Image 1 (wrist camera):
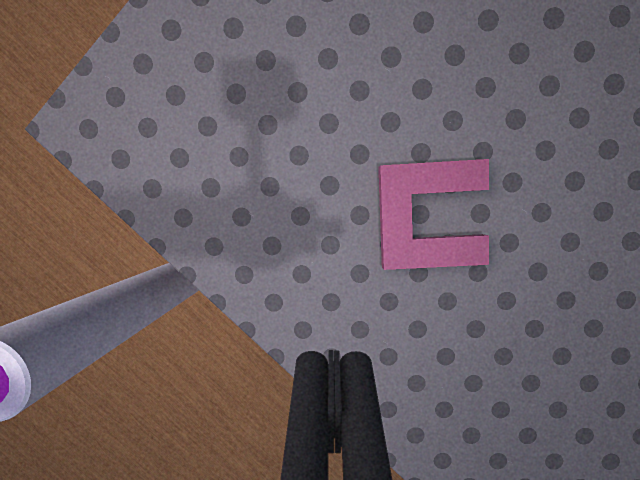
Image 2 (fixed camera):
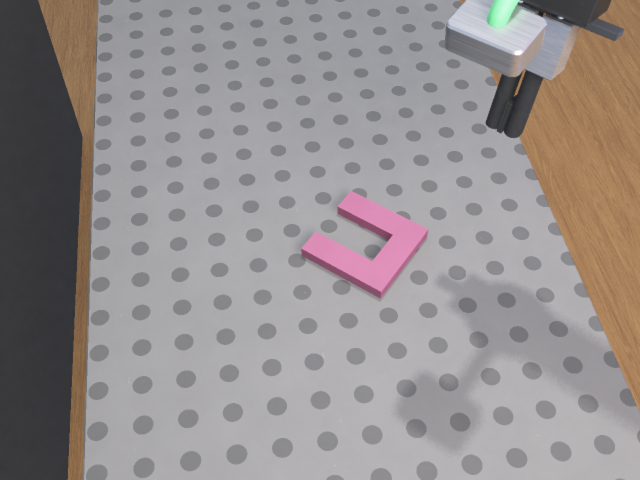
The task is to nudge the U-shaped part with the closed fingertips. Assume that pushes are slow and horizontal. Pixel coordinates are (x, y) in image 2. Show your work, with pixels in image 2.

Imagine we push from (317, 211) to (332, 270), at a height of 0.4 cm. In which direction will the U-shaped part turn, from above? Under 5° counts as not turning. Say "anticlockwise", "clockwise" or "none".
Center of mass: (370, 245)
Looking along the push, its line passes 4.5 cm right of the center of mass.
Pushing on the right turns it counterclockwise.
Answer: anticlockwise
